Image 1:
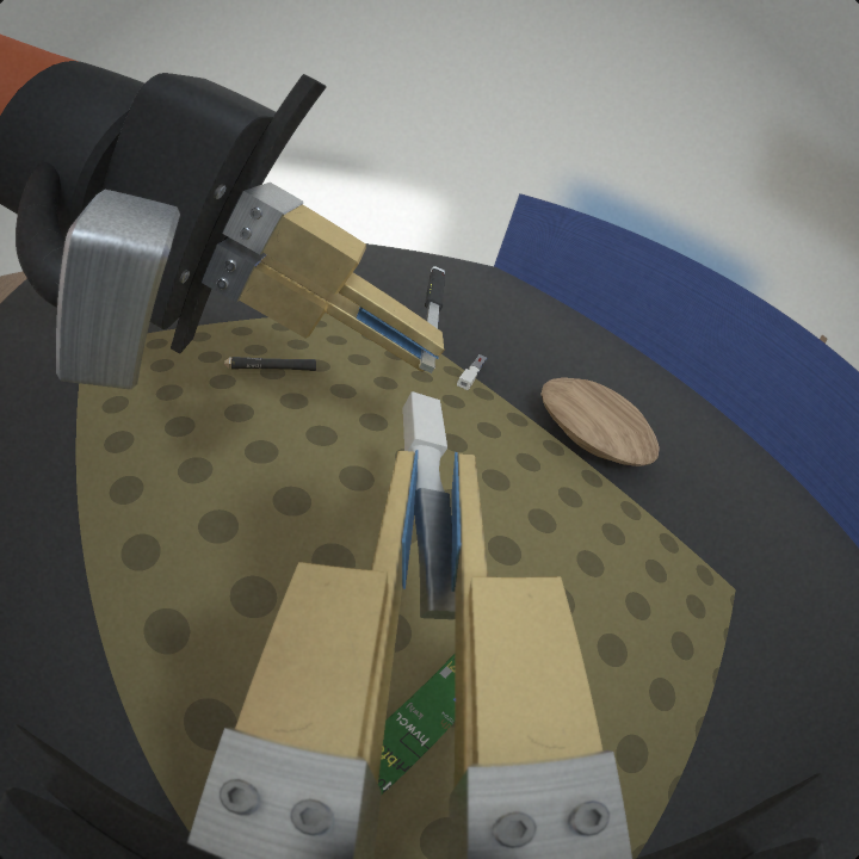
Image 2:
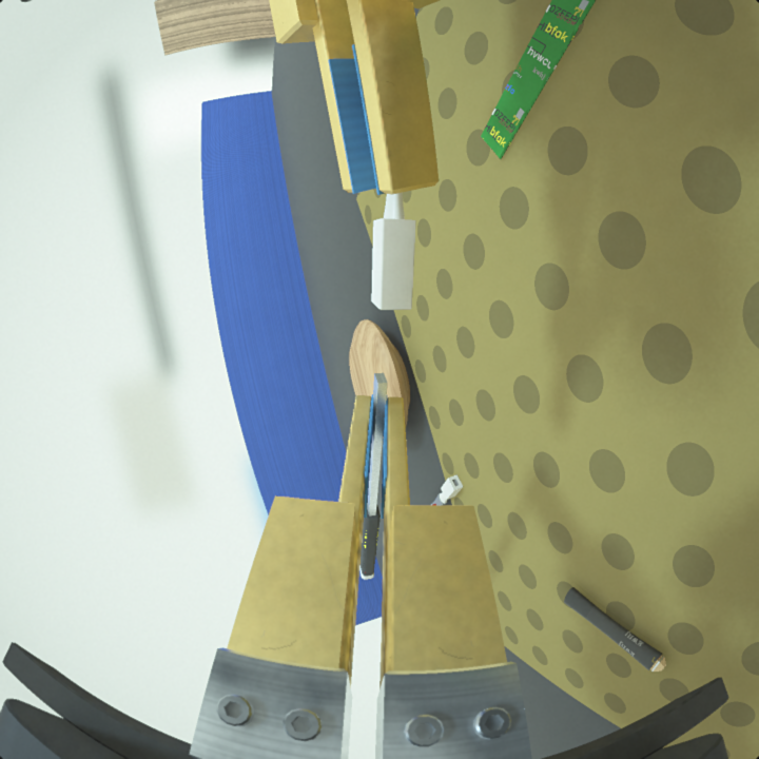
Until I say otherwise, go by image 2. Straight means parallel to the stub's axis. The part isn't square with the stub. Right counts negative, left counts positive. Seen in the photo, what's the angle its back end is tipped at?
2°
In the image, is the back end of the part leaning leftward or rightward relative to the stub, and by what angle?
Leftward, 2°
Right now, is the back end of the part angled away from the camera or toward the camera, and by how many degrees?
Away from the camera, 8 degrees
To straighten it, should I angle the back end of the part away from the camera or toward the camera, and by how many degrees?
Toward the camera, 8 degrees
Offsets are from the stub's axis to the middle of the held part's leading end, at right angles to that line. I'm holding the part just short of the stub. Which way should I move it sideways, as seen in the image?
Left.
